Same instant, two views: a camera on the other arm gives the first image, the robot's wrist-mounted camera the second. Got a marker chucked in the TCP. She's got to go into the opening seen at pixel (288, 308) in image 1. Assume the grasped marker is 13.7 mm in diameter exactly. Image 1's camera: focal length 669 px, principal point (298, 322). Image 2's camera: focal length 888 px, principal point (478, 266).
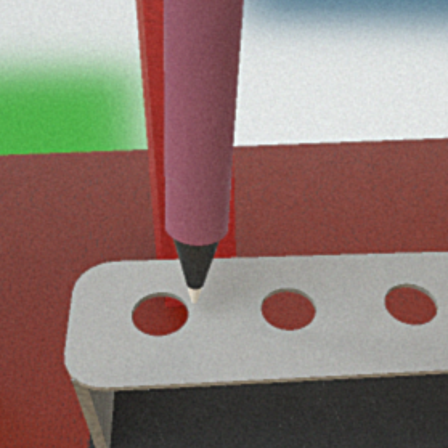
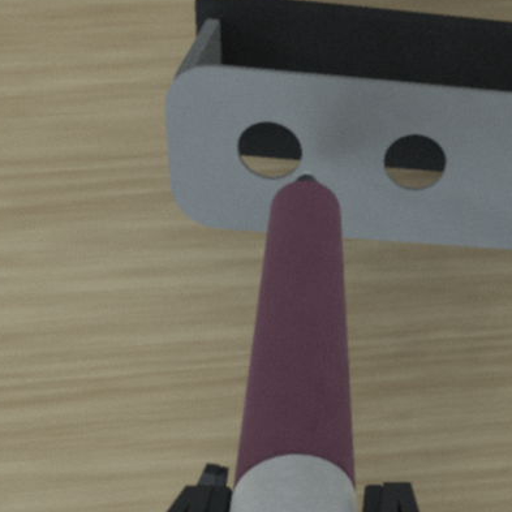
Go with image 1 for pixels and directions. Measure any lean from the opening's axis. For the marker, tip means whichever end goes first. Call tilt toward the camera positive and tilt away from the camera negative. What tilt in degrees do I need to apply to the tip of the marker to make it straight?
-8°
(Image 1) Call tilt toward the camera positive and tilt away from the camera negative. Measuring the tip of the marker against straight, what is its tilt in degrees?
+8°
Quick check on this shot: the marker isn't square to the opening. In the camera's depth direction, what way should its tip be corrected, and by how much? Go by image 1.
Away from the camera, 8°
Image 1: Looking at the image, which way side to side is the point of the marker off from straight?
Left
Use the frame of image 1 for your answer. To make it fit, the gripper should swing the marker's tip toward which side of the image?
Right
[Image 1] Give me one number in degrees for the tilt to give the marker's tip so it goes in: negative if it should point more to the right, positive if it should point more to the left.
-4°
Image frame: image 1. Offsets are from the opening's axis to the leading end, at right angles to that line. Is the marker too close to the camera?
Yes.
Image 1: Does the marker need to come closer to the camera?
No.
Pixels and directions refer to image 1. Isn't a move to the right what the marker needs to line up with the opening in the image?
Yes
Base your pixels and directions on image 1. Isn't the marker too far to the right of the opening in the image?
No
